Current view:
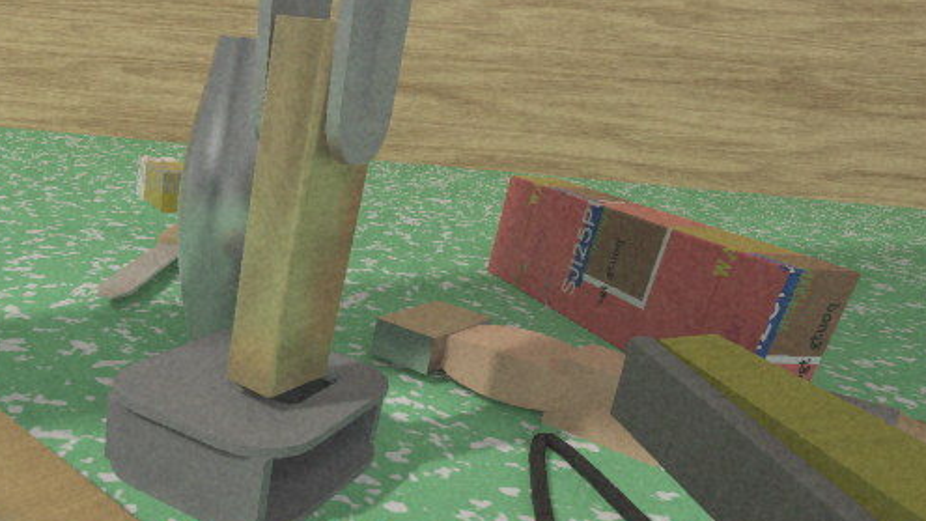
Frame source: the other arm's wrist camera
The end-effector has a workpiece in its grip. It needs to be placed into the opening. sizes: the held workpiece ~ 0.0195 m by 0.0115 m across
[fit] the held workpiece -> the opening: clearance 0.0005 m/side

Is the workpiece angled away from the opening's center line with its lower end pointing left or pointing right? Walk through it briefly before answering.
Lower end at (276, 375)
50 mm back along its center line: (323, 106)
If it were straight, that would be at (314, 105)
The difference has a component of 8.3 px right
At about 5.97 px/mm, that's 8.3 / 5.97 = 1.4 mm
Its upper end leans asin(1.4 / 50) = 2° that way, so its lower end points left
Final answer: left
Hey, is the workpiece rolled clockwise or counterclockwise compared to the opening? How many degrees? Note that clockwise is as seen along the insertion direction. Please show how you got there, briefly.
Across its lower end, its midline runs from (254, 365) to (300, 386)
Matched to the opening, that would run from (252, 366) to (301, 385)
So it's rolled about 6° clockwise
Final answer: 6° clockwise
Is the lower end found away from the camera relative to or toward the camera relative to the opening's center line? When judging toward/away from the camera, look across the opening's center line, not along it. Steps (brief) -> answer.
Lower end at (276, 375), opening at (290, 379)
Gap along the axis ≈ 3.6 mm
Pushed straight in, it lands at (274, 392)
Its miss has a component of 14.4 px toward the camera
Scale that way ≈ 1.94 px/mm
Offset = 14.4 / 1.94 = 7.4 mm
Final answer: toward
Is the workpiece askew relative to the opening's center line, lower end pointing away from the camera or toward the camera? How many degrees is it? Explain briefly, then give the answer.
If it were straight, the workpiece would be seen about 67° from end-on
It's seen about 66° from end-on
Its upper end leans 67 - 66 = 1° toward the camera, so its lower end points away from the camera
Final answer: 1° away
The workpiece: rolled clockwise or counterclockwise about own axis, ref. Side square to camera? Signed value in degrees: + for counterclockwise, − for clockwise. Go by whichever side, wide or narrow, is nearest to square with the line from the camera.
-34
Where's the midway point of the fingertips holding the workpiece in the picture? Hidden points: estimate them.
(316, 158)
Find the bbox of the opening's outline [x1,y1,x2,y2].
[238, 358, 340, 404]
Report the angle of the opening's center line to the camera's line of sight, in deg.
67
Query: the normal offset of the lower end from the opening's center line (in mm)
8.0
